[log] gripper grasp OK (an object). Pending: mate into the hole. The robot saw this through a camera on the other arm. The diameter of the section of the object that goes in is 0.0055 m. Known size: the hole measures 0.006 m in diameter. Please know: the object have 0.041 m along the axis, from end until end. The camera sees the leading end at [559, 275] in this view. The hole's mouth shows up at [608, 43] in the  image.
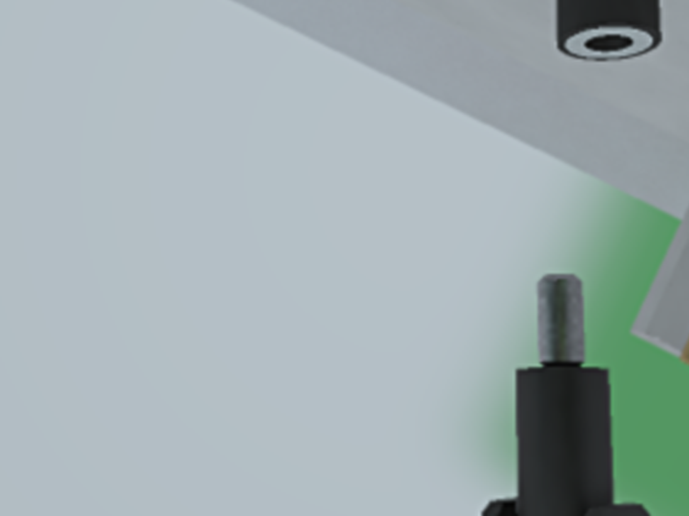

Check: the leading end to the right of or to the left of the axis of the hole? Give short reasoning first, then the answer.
Leading end at [559, 275], hole at [608, 43]
Gap along the axis ≈ 27.1 mm
Pushed straight in, it lands at [554, 61]
Its miss has a component of 54.8 px to the left
Scale that way ≈ 8.23 px/mm
Offset = 54.8 / 8.23 = 6.7 mm
So: left
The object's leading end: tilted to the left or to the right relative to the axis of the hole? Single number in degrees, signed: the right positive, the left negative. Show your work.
Leading end at [559, 275]
20 mm back along its center line: [564, 449]
If it were straight, that would be at [563, 448]
The difference has a component of 0.7 px to the right
At about 8.76 px/mm, that's 0.7 / 8.76 = 0.1 mm
Its tail end leans asin(0.1 / 20) = 0° that way
So: 0
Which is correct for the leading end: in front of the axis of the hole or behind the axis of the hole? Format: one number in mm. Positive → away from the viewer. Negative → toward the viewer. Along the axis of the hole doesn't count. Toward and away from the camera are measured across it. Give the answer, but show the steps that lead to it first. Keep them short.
Leading end at [559, 275], hole at [608, 43]
Gap along the axis ≈ 27.1 mm
Pushed straight in, it lands at [554, 61]
Its miss has a component of 15.8 px away from the viewer
Scale that way ≈ 2.8 px/mm
Offset = 15.8 / 2.8 = 5.6 mm
So: +5.6
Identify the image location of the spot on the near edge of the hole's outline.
[609, 34]
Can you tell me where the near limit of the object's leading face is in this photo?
[558, 273]
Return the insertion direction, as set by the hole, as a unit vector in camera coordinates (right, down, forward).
[0.01, -0.97, 0.23]
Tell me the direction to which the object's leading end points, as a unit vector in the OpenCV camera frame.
[0.00, -0.97, 0.25]
